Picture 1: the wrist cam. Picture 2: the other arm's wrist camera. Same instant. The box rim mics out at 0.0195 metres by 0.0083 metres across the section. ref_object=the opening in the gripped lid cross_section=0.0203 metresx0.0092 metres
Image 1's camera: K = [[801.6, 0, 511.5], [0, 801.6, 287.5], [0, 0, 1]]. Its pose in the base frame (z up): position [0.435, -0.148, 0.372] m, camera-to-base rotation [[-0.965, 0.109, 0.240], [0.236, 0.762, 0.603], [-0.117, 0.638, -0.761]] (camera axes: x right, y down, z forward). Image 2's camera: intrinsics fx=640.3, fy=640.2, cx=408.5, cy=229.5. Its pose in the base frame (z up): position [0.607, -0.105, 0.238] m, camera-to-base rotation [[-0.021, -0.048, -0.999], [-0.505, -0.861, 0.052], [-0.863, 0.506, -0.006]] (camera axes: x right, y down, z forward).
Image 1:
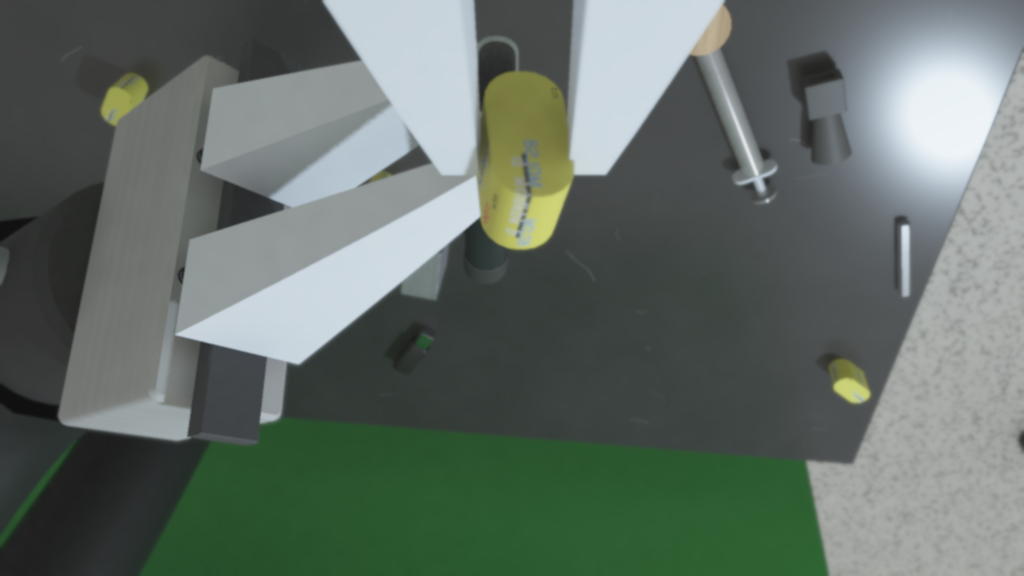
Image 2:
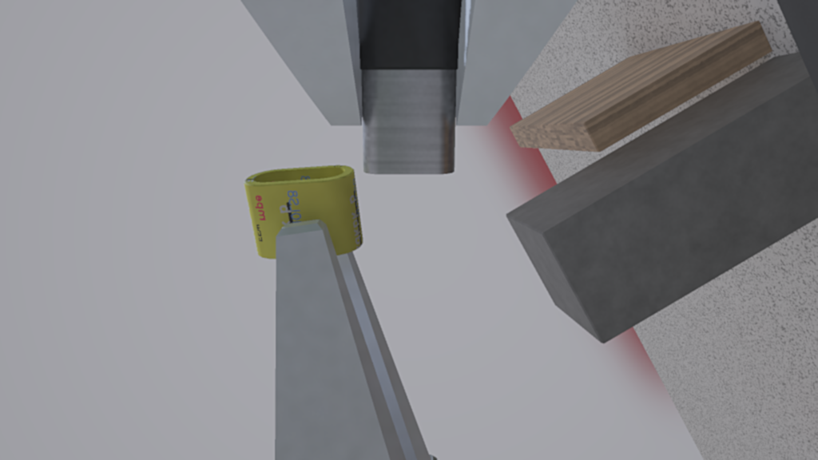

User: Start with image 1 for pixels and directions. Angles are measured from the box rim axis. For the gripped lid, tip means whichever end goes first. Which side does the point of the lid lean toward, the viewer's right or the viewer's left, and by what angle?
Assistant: The viewer's left, 4°

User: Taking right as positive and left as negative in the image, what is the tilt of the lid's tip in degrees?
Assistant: -4°

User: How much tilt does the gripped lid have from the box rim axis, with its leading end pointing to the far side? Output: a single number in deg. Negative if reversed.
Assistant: -6

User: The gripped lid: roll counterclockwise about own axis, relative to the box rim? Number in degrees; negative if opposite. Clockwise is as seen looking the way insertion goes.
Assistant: 6

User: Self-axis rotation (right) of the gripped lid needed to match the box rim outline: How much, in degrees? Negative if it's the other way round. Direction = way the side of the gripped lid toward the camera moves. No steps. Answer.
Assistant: -6

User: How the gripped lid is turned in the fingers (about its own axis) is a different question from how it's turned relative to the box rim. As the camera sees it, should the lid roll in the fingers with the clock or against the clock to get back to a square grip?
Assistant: with the clock

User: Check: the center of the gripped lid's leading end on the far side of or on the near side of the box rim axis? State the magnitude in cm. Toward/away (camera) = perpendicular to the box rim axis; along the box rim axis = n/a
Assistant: Near side, 2.38 cm

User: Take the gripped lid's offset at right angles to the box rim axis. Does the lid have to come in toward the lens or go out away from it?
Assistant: out

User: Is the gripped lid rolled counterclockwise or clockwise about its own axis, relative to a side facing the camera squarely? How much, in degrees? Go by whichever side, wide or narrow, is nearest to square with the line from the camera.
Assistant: Counterclockwise, 18 degrees
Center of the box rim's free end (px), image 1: (496, 78)
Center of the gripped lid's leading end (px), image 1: (514, 189)
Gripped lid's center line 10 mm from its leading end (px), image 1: (522, 157)
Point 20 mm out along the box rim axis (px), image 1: (501, 7)
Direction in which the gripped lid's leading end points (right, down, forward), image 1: [-0.14, 0.43, 0.89]
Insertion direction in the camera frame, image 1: [-0.06, 0.35, 0.94]
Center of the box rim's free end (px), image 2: (408, 170)
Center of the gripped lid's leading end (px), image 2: (299, 174)
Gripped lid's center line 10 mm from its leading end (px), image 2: (305, 217)
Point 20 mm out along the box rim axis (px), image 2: (408, 259)
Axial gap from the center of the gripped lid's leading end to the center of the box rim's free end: 0.14 cm
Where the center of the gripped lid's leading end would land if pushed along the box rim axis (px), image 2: (298, 168)
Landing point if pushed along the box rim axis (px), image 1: (513, 193)

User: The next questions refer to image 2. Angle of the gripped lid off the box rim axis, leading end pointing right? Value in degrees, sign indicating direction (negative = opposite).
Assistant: -6

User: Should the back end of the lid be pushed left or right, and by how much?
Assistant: Left, 6°
